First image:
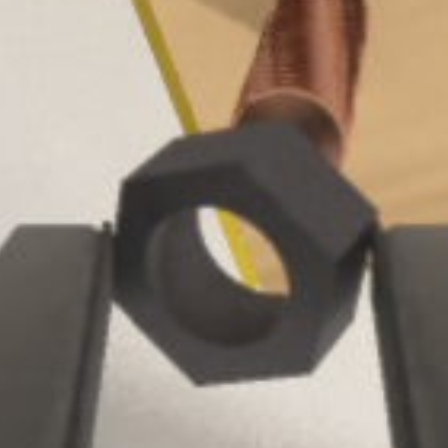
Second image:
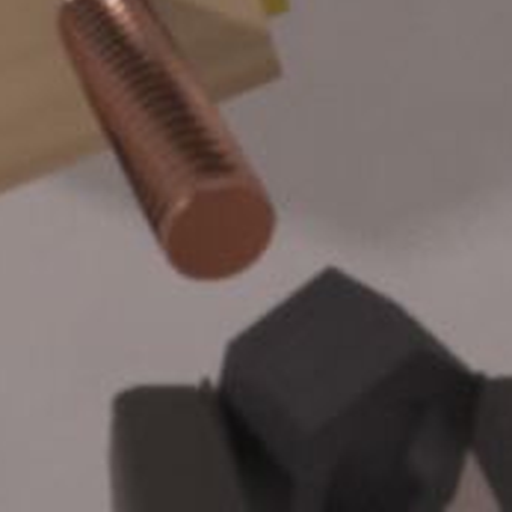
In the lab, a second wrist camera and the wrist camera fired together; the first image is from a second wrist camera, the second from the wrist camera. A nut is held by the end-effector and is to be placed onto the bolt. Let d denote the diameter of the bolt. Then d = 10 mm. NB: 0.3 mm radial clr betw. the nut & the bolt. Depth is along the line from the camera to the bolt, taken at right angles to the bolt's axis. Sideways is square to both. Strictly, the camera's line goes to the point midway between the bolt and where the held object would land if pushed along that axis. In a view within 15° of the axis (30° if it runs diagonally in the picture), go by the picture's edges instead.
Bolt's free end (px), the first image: (286, 145)
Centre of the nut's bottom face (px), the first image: (265, 227)
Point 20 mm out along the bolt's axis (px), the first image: (256, 260)
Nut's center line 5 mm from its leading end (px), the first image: (237, 257)
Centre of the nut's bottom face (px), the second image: (298, 377)
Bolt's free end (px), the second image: (220, 233)
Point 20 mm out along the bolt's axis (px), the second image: (331, 439)
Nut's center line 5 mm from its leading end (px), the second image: (348, 430)
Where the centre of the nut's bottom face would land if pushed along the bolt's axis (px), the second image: (220, 233)
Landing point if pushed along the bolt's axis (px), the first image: (287, 146)
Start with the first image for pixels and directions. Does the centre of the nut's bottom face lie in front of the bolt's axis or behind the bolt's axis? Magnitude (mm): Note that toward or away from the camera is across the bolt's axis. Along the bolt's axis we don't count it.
0.1 mm behind
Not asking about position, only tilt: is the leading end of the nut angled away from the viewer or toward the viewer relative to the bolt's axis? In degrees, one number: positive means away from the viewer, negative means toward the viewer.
-4
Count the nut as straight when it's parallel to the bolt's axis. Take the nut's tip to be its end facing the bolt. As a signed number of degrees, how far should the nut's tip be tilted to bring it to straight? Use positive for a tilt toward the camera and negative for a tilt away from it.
-4°
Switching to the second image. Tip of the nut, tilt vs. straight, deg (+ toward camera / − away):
8°
